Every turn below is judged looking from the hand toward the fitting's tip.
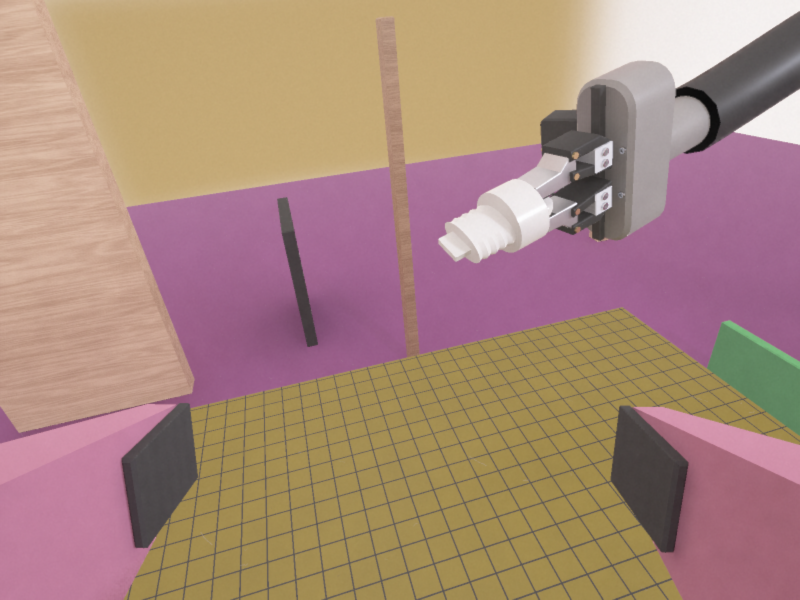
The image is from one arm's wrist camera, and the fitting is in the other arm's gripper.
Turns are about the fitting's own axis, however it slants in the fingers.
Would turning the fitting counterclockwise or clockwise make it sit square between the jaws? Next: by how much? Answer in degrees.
22 degrees clockwise
